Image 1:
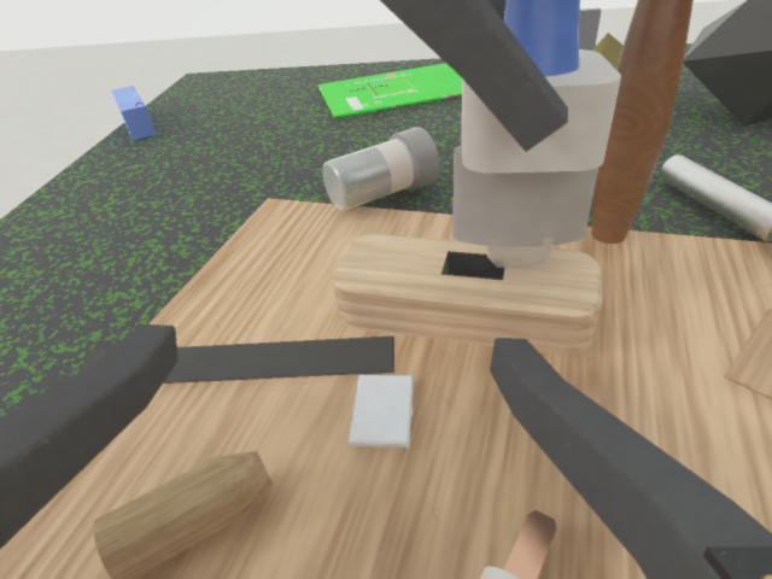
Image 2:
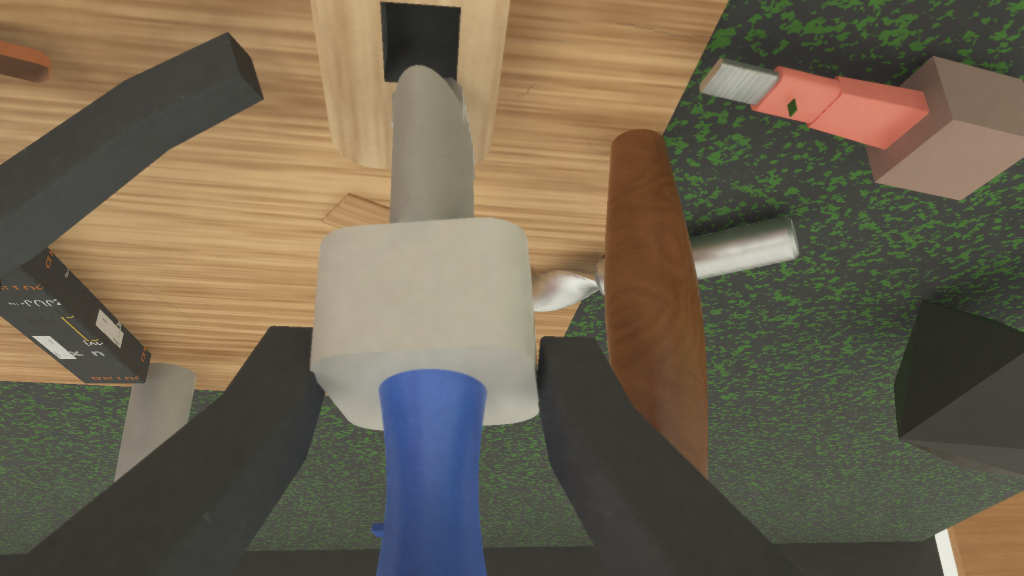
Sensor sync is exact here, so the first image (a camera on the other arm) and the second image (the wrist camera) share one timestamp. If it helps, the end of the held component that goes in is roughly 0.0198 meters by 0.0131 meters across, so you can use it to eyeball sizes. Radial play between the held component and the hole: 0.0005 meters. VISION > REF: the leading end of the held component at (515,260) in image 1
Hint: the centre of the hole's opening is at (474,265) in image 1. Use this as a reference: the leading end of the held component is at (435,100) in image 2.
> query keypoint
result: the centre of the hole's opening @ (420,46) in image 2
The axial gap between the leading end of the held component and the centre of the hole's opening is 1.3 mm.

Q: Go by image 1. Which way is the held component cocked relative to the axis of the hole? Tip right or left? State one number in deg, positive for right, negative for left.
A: 0
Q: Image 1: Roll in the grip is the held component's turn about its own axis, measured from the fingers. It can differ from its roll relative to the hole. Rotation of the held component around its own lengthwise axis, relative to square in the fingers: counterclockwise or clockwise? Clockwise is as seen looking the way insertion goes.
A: counterclockwise
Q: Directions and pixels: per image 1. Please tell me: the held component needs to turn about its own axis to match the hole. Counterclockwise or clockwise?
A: clockwise
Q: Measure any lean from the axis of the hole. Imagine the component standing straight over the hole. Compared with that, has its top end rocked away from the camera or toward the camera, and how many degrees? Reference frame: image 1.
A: Away from the camera, 2 degrees.
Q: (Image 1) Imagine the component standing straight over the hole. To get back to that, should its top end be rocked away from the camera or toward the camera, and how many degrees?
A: Toward the camera, 2 degrees.
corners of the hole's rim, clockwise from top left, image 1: (447,251), (506,255), (503,280), (440,274)
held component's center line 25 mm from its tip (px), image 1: (522,193)
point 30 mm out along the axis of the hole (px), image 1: (477,186)
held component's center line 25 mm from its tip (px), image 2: (434,206)
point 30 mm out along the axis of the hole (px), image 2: (412,180)
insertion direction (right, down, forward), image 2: [0.00, -0.88, 0.47]
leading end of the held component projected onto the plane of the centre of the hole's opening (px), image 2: (435,95)
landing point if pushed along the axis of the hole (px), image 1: (514,263)
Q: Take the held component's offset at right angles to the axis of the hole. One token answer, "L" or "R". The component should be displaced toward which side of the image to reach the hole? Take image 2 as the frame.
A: L
